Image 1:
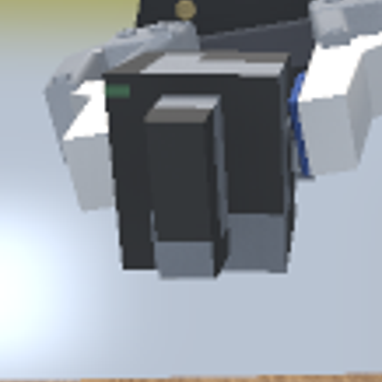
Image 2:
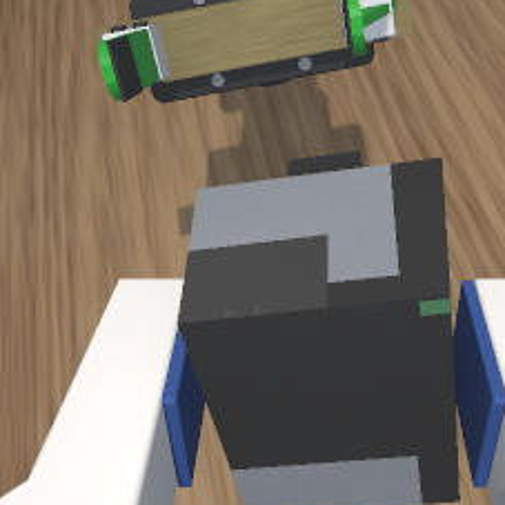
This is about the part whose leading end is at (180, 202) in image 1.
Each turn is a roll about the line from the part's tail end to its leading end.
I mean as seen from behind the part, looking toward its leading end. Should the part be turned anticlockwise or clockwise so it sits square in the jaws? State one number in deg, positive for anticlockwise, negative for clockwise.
-9.1
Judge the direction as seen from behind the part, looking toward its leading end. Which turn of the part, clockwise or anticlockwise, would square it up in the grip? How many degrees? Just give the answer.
Clockwise, 9.1 deg
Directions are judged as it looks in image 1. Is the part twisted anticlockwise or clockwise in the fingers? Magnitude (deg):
Clockwise, 9.1 deg
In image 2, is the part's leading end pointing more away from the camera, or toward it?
Away
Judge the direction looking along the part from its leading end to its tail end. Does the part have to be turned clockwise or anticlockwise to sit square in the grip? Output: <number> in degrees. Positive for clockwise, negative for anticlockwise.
-9.1
